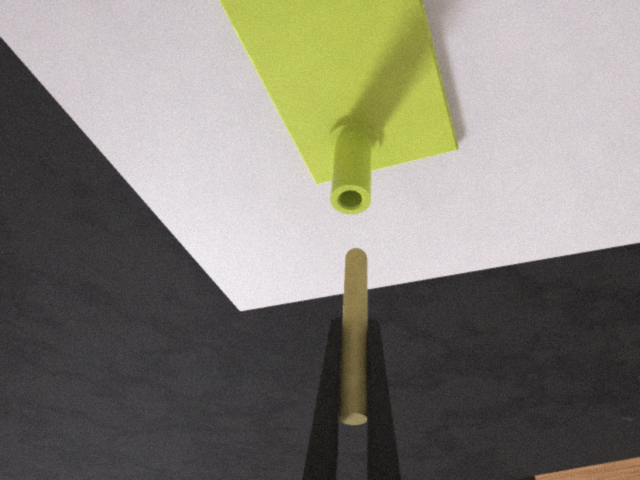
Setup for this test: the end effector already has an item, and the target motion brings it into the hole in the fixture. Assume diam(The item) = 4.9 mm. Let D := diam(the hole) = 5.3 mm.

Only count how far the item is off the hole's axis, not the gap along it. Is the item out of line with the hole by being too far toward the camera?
No
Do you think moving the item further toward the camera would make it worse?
No
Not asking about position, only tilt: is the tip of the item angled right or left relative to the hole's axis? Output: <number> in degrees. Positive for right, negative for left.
-1
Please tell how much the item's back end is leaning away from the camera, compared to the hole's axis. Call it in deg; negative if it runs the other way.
-1
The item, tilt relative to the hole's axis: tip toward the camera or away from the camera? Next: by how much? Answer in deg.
1° away
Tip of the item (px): (356, 250)
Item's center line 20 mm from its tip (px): (354, 326)
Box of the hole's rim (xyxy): [338, 191, 362, 208]
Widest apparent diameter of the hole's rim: 23 px
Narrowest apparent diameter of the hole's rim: 17 px
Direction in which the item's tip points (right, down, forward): [0.06, -0.73, 0.69]
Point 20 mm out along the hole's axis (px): (347, 269)
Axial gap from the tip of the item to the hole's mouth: 8.9 mm
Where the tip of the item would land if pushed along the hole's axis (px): (357, 222)
